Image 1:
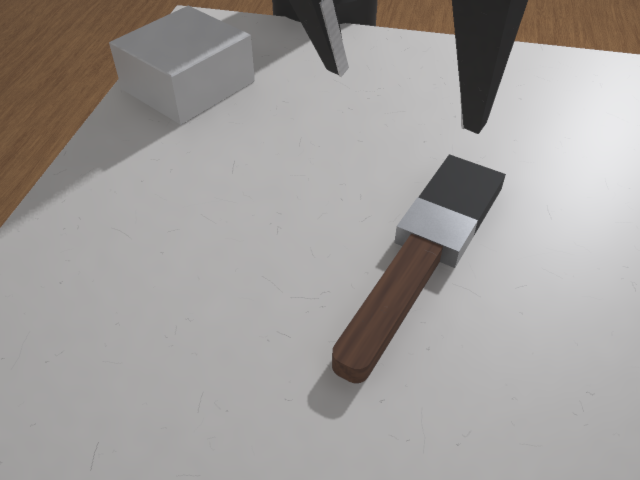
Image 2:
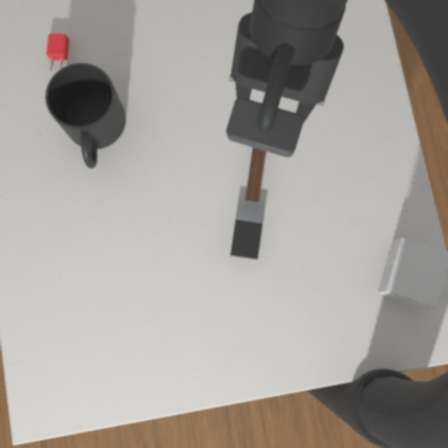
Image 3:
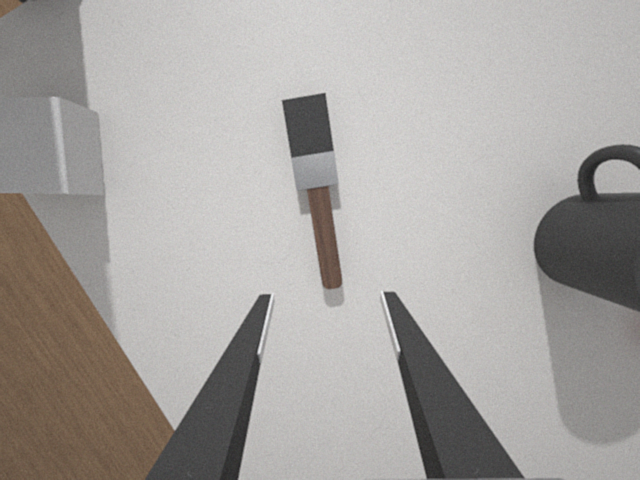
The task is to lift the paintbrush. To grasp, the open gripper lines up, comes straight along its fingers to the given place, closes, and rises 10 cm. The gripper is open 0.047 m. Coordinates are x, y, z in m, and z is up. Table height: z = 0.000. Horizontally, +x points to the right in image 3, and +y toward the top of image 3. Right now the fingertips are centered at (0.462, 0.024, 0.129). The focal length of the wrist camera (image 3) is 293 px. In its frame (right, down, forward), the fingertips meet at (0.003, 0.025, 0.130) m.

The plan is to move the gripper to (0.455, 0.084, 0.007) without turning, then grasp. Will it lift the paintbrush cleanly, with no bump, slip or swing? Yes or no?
Yes

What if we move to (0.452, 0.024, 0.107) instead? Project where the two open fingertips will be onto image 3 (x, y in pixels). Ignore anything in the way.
(261, 283) and (352, 281)

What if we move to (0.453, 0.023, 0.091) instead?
(268, 277) and (350, 275)

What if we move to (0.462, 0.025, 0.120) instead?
(276, 289) and (376, 287)

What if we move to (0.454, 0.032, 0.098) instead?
(268, 265) and (354, 263)

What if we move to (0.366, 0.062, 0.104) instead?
(94, 210) and (184, 208)

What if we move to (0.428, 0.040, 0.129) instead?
(195, 262) and (301, 259)

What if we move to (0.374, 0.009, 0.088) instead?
(139, 297) and (217, 295)

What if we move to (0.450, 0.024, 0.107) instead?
(257, 283) and (347, 281)
